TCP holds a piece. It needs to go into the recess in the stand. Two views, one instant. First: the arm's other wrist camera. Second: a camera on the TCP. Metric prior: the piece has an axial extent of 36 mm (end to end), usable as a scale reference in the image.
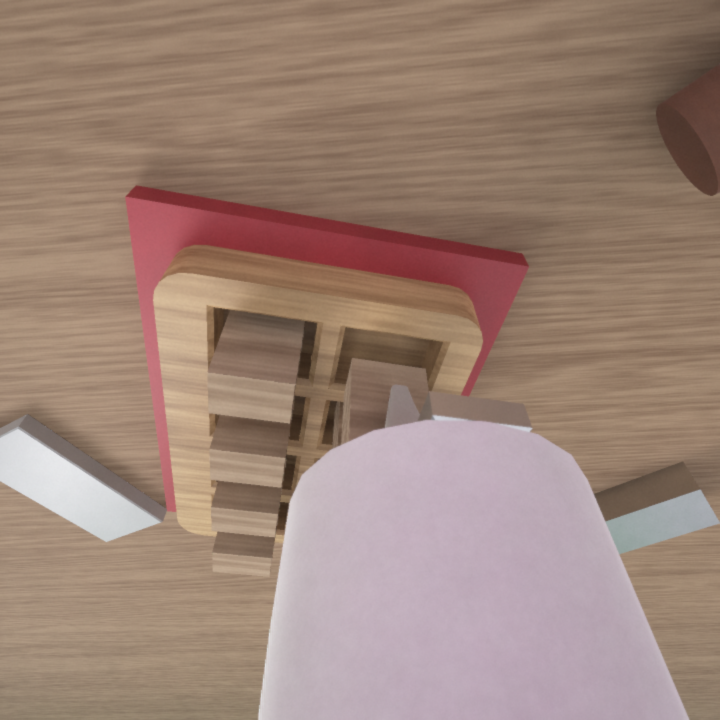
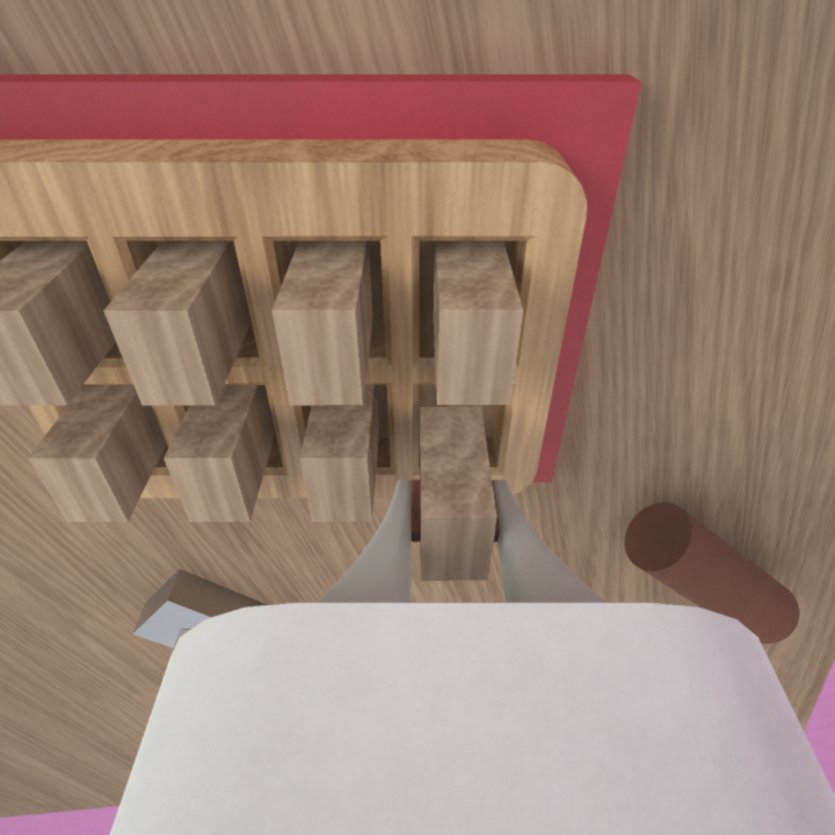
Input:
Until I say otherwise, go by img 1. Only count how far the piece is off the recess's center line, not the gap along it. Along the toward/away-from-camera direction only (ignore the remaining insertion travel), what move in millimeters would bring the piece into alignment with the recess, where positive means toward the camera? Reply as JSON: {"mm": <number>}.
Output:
{"mm": 3.3}

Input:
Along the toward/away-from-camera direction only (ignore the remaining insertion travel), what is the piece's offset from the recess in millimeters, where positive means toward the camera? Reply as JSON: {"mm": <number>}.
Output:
{"mm": -3.3}

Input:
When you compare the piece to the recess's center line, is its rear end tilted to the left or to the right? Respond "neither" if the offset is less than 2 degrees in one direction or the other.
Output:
neither

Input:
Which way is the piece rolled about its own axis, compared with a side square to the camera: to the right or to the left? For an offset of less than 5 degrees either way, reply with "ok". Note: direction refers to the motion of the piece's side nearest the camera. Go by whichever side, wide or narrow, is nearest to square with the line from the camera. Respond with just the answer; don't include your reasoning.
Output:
Right

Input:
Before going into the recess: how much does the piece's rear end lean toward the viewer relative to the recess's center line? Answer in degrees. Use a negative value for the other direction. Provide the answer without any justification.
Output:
0

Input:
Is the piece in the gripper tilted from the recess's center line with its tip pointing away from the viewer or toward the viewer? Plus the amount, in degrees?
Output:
0 degrees

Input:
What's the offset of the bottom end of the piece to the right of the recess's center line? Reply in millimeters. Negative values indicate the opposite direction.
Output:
-1.2

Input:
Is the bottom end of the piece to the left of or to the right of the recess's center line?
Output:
Left

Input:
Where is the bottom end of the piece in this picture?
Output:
(383, 381)

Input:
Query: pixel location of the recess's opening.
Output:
(386, 366)

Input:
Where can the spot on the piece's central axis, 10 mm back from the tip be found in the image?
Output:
(384, 404)

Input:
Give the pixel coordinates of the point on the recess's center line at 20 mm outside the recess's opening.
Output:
(389, 412)

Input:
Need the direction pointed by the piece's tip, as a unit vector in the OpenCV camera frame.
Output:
[0.01, -0.65, 0.76]

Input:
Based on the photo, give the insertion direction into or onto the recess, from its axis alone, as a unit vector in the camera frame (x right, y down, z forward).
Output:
[0.01, -0.65, 0.76]

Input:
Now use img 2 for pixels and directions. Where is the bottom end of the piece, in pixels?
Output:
(449, 440)

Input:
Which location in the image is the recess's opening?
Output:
(461, 432)

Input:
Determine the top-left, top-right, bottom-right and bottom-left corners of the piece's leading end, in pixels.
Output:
(420, 407), (481, 406), (475, 469), (419, 470)

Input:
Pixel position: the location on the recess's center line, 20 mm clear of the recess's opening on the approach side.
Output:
(466, 486)

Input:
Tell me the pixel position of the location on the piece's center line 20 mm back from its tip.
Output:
(452, 495)

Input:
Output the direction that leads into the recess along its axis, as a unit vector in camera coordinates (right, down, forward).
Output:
[0.00, -0.65, 0.76]

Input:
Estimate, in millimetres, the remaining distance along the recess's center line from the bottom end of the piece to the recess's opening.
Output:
3.5 mm

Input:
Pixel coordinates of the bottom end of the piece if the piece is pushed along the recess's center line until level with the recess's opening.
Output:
(448, 431)

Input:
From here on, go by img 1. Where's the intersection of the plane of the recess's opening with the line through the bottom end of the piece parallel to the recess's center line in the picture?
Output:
(383, 374)
